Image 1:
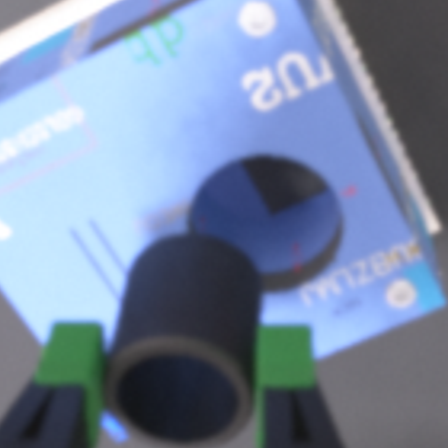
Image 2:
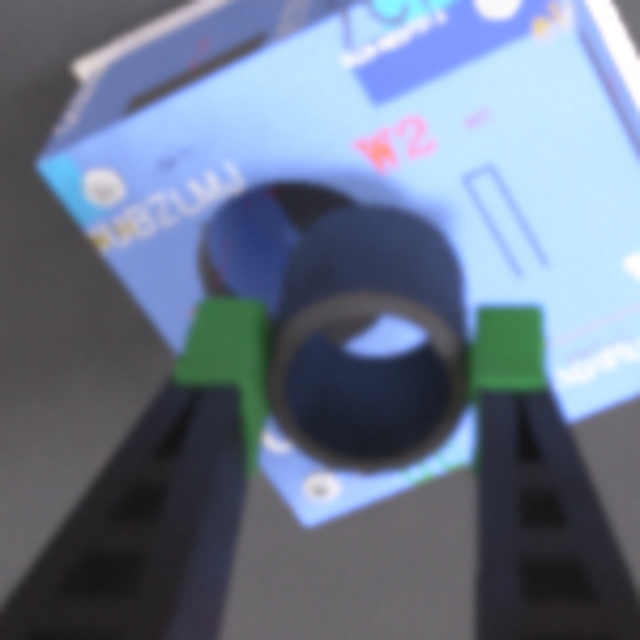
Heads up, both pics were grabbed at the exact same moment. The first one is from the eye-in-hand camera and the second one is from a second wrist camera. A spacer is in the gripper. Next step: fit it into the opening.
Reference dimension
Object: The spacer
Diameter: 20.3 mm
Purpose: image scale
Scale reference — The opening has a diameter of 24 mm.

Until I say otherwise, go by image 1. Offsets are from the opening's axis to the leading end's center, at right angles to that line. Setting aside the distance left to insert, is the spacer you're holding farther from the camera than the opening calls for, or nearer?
Farther

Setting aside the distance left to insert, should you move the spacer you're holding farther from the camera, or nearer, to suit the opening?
Nearer

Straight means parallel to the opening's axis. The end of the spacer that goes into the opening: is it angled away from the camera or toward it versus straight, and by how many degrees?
Toward the camera, 6.7°
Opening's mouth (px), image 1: x=265, y=227
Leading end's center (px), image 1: x=195, y=290
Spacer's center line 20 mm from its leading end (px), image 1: x=180, y=382
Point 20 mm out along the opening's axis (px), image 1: x=264, y=295
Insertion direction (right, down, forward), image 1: [0.00, -0.55, 0.83]
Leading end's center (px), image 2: x=375, y=288
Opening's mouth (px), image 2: x=297, y=269
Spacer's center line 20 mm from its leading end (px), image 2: x=369, y=374
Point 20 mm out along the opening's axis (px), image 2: x=277, y=364
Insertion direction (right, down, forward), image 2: [0.00, -0.54, 0.84]
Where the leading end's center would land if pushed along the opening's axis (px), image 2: x=382, y=237
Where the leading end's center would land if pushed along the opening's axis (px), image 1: x=199, y=251
